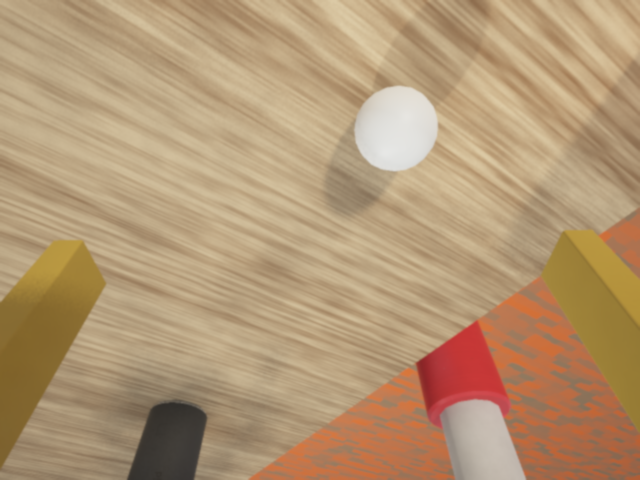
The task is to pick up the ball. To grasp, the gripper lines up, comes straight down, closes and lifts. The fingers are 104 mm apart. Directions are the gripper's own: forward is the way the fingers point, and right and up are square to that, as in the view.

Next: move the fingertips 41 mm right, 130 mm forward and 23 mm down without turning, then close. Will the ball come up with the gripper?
Yes.
